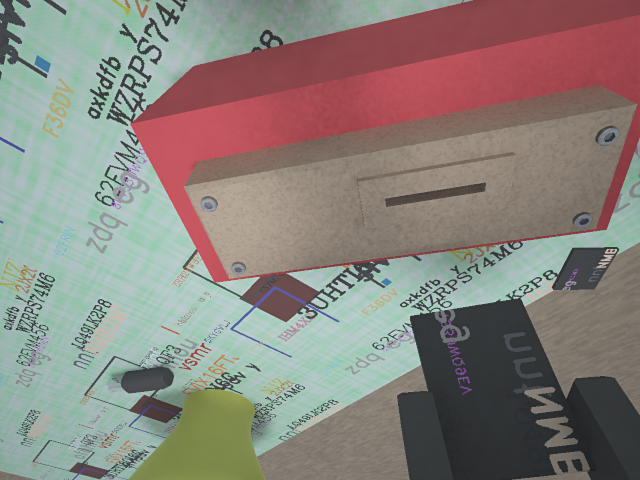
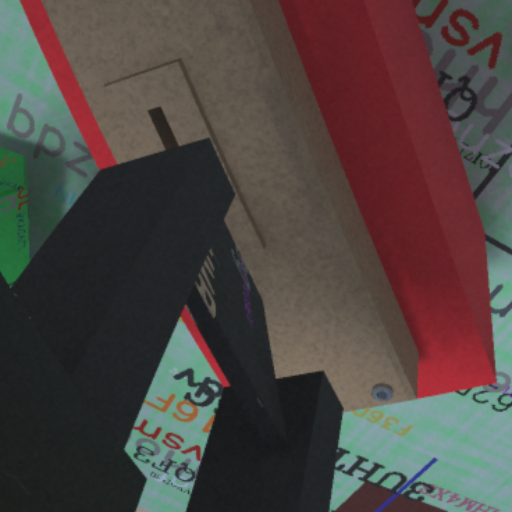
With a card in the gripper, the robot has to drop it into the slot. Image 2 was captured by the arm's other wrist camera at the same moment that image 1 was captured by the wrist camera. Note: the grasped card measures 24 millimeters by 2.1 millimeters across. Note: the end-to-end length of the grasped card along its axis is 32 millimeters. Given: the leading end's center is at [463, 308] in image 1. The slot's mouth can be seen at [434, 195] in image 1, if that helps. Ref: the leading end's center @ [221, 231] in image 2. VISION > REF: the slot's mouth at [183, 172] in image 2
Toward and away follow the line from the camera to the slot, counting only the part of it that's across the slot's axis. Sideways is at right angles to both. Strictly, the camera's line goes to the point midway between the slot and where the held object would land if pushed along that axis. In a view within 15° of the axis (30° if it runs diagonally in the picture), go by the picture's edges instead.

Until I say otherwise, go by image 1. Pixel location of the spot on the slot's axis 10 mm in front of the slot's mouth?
[444, 218]
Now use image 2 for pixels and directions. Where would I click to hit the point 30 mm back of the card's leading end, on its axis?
[228, 353]
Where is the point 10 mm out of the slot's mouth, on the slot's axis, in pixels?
[165, 202]
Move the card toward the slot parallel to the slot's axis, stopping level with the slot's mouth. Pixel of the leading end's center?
[259, 147]
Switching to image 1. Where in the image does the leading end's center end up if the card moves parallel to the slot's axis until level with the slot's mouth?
[437, 239]
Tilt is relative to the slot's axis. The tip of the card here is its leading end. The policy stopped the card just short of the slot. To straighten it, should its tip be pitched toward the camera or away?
Its tip should be pitched away from the camera.
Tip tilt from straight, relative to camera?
18.8° toward the camera.
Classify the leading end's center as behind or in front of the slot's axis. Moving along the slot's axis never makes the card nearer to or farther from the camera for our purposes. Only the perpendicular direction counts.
Behind
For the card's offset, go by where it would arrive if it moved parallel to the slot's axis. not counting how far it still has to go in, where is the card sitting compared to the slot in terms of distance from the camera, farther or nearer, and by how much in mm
farther, 14.3 mm
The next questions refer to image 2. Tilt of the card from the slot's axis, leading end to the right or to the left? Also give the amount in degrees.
Left, 9.5°
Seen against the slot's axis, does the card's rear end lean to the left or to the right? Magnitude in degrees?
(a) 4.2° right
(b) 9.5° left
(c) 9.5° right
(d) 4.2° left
c
